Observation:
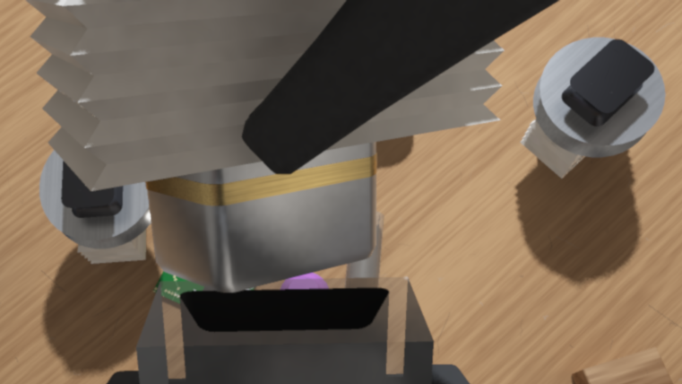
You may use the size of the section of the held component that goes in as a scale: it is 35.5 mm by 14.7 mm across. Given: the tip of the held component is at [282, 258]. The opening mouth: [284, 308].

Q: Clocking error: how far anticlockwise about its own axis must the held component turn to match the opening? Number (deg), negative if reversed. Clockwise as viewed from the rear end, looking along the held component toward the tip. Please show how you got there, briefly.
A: Across its tip, its midline runs from [178, 283] to [373, 237]
Matched to the opening, that would run from [173, 264] to [390, 253]
So it's rolled about 26° anticlockwise
So: -26

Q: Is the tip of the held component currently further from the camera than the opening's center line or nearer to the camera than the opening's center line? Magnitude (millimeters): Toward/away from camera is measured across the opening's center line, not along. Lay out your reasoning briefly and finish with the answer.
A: Tip at [282, 258], opening at [284, 308]
Gap along the axis ≈ 10.9 mm
Pushed straight in, it lands at [283, 323]
Its miss has a component of 14.5 px nearer to the camera
Scale that way ≈ 2.87 px/mm
Offset = 14.5 / 2.87 = 5.1 mm
So: 5.1 mm nearer

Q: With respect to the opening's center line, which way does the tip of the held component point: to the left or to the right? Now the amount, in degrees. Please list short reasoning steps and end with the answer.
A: Tip at [282, 258]
30 mm back along its center line: [270, 56]
If it were straight, that would be at [278, 56]
The difference has a component of 7.3 px to the left
At about 7.32 px/mm, that's 7.3 / 7.32 = 1.0 mm
Its rear end leans asin(1.0 / 30) = 2° that way, so its tip points to the right
So: 2° right

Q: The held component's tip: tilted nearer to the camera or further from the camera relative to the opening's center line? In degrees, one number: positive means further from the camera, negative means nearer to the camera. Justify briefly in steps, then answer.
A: If it were straight, the held component would be seen about 67° from end-on
It's seen about 67° from end-on
Its rear end leans 67 - 67 = 0°
So: 0
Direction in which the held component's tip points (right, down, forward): [0.04, 0.93, 0.35]
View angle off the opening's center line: 63°
